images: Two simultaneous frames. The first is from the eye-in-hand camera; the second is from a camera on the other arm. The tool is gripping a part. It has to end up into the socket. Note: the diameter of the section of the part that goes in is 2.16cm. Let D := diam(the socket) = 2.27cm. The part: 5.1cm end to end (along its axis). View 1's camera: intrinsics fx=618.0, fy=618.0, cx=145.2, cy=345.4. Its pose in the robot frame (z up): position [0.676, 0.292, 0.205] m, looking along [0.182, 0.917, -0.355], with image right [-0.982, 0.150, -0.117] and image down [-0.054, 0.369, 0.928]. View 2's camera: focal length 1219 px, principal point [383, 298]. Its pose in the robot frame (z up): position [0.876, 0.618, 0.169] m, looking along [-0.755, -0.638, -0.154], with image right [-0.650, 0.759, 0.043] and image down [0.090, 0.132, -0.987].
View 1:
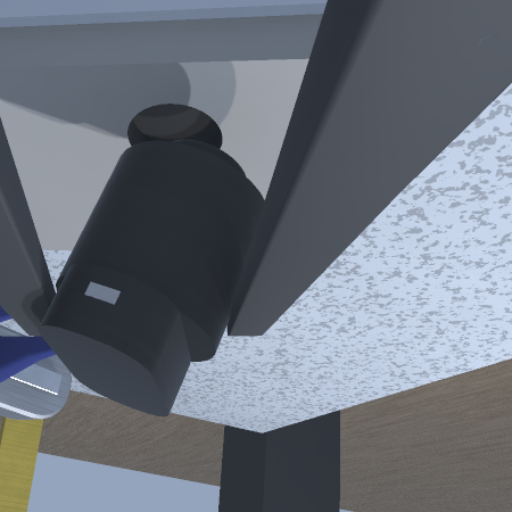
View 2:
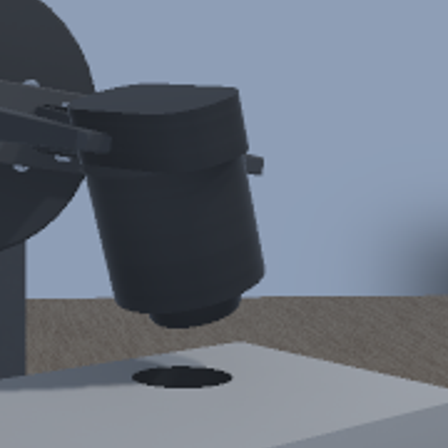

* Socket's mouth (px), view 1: [174, 138]
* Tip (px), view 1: [203, 172]
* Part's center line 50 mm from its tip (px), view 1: [110, 374]
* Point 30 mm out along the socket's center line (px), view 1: [161, 248]
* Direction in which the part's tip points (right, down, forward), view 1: [0.39, -0.88, 0.28]
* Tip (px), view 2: [196, 310]
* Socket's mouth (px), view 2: [182, 376]
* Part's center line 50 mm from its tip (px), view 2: [151, 100]
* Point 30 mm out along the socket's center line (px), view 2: [185, 245]
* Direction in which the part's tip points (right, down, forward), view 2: [0.14, 0.92, 0.37]
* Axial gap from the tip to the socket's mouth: 13.8 mm
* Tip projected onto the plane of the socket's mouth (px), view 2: [195, 368]
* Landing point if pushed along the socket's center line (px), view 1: [208, 122]
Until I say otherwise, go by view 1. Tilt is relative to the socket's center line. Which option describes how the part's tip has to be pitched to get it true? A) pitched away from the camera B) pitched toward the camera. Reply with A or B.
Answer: A
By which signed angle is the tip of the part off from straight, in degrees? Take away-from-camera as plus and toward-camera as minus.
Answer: -3°
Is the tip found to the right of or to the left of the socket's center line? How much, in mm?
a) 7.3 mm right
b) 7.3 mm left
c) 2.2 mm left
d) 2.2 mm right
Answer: a
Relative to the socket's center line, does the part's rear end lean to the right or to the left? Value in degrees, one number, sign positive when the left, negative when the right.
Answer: 16
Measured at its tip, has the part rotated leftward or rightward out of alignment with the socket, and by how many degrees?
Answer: Rightward, 16°
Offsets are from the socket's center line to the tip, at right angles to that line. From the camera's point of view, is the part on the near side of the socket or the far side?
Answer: The near side.
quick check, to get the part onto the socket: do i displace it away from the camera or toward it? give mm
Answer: away from the camera, 6.6 mm
